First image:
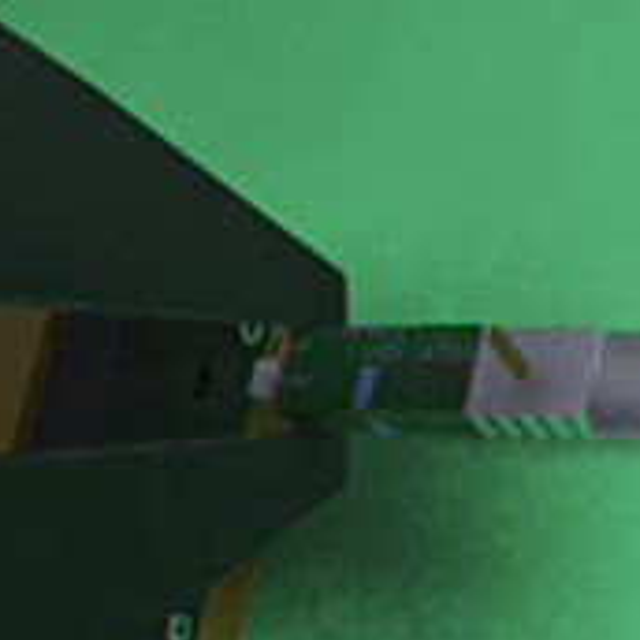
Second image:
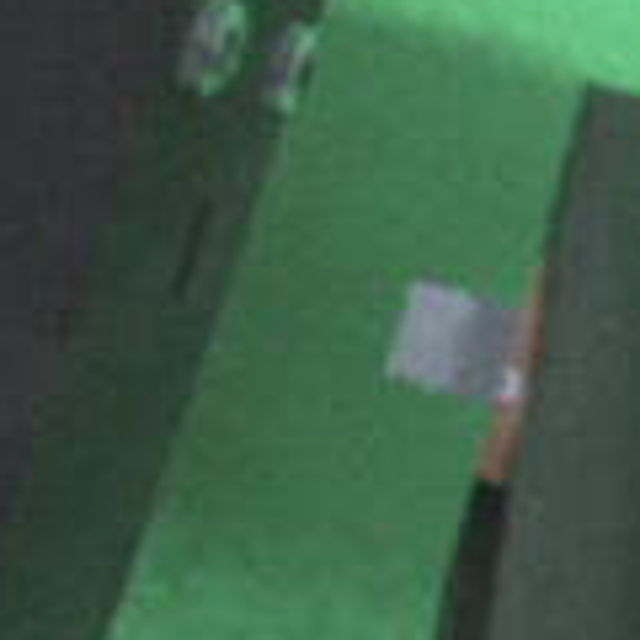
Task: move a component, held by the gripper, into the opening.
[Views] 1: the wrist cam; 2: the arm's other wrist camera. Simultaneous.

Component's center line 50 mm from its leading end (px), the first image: (616, 382)
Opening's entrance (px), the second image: (191, 249)

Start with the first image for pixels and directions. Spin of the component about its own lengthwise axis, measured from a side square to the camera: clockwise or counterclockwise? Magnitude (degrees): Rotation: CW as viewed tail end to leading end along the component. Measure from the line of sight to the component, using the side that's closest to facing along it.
Can't tell exactly from this view: somewhere between 34.0° clockwise and 3.0° counterclockwise. I'd look again from closer, or from another side.

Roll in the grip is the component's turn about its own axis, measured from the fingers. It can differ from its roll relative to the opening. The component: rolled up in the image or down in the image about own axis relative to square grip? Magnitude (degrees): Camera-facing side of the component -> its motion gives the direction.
Up, 26.1°
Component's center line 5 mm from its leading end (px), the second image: (499, 356)

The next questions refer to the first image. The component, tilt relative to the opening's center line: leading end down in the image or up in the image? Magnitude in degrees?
Up, 0.3°
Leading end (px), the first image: (257, 378)
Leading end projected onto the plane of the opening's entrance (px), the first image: (197, 378)
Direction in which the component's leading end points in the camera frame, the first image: [-0.91, -0.01, 0.42]
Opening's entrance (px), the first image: (203, 381)
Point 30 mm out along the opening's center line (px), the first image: (375, 382)

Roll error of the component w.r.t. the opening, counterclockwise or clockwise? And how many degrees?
Clockwise, 6.1°

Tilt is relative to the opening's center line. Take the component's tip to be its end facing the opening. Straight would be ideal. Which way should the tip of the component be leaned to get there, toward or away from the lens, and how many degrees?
Away from the lens, 6.7°

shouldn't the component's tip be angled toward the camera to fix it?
no
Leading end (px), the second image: (399, 326)
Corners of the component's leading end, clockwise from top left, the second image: (413, 277), (414, 279), (385, 375), (383, 374)
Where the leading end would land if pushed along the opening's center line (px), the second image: (184, 250)

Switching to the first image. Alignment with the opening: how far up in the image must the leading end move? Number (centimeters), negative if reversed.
0.0

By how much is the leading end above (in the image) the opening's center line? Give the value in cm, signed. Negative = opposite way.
0.0
